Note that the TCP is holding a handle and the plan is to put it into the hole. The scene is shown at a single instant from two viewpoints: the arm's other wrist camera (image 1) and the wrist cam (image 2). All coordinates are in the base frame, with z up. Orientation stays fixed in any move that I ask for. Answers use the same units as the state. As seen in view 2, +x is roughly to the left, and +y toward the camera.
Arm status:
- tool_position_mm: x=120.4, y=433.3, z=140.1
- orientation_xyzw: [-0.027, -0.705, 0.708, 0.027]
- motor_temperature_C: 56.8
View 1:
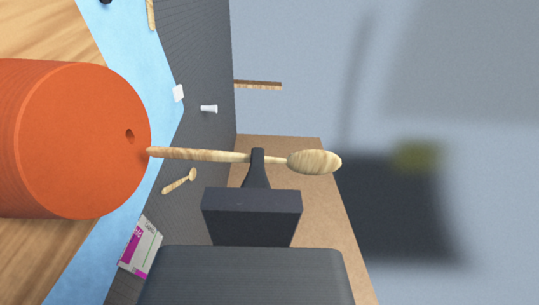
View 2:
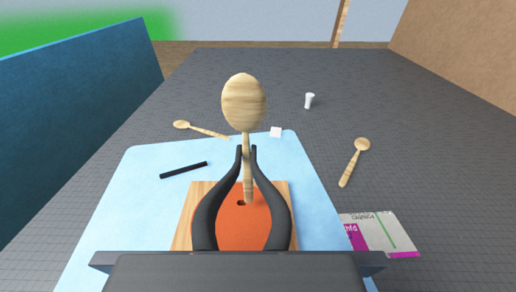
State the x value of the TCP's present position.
120.4

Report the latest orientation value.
[-0.027, -0.705, 0.708, 0.027]

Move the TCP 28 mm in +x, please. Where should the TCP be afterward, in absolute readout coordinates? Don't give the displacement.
x=148.4, y=433.3, z=140.1
